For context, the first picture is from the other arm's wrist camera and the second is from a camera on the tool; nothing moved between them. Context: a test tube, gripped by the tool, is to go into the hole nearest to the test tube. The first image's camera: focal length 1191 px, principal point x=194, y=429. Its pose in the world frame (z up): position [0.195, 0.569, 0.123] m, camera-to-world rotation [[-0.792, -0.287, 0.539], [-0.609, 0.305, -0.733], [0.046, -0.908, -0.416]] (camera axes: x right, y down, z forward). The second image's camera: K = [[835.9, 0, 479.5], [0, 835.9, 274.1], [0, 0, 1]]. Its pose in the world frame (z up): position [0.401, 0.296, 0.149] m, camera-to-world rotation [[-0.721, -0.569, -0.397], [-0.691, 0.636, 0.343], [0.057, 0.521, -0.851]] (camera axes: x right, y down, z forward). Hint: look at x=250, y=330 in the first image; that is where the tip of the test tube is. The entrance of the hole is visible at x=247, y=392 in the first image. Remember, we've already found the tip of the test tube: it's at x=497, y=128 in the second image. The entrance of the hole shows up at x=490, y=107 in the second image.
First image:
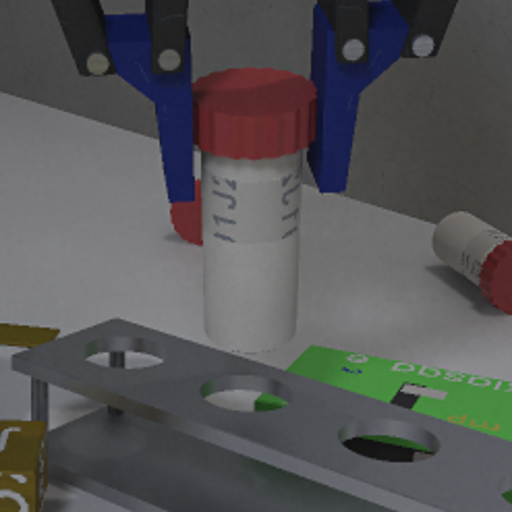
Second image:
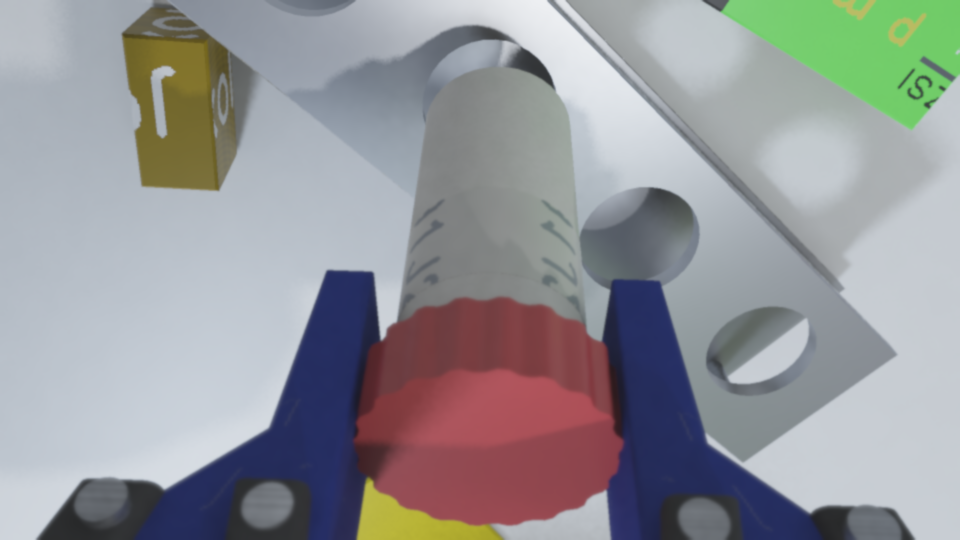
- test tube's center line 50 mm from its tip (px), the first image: x=251, y=149
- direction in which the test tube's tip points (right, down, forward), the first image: [0.02, 0.80, 0.60]
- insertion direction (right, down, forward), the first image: [-0.05, 0.91, 0.42]
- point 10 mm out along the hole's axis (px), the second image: x=494, y=127
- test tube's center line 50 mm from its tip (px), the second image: x=490, y=358
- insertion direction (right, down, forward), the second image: [-0.06, -0.52, 0.85]
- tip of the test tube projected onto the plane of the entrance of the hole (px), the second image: x=490, y=94
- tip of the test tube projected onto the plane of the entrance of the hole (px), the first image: x=246, y=389
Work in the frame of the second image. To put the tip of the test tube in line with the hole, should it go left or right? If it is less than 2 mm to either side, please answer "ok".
ok
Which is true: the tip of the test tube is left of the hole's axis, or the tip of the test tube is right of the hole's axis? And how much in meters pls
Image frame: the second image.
right, 0.0006 m
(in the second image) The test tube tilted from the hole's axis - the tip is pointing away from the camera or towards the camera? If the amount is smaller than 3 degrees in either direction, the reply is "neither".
towards
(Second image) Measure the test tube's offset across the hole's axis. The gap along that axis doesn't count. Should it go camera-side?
No.
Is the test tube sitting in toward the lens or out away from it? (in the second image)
in
